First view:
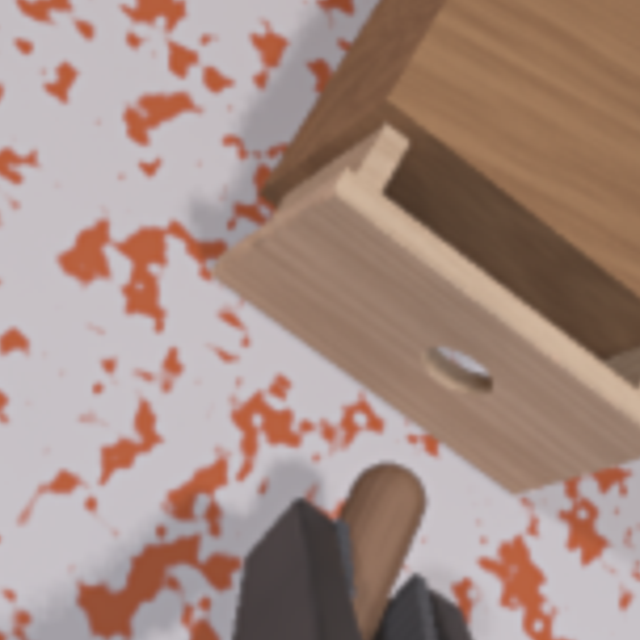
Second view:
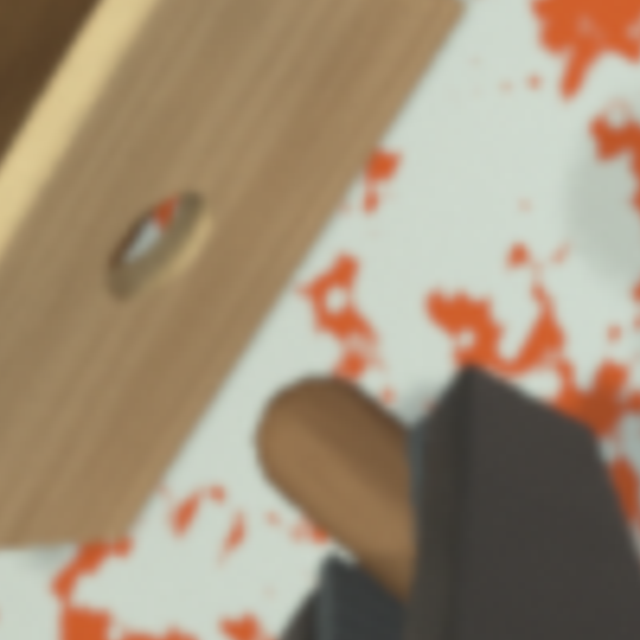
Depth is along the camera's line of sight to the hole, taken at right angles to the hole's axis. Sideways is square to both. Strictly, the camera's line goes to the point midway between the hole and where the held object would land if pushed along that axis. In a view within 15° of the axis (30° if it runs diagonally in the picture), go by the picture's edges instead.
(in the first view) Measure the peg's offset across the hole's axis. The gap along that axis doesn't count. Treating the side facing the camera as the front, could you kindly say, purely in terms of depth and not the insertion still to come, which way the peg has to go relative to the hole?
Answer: Toward the back

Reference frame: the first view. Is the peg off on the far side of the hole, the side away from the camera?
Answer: No

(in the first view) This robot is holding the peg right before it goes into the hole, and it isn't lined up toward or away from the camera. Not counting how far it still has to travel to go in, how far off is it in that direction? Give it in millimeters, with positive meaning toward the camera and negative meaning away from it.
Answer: +2.0 mm

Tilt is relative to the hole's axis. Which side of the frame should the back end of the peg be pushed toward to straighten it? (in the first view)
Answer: Left

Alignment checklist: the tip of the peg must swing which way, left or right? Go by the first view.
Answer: right

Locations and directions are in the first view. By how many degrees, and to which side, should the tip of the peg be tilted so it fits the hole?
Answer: 4° to the right
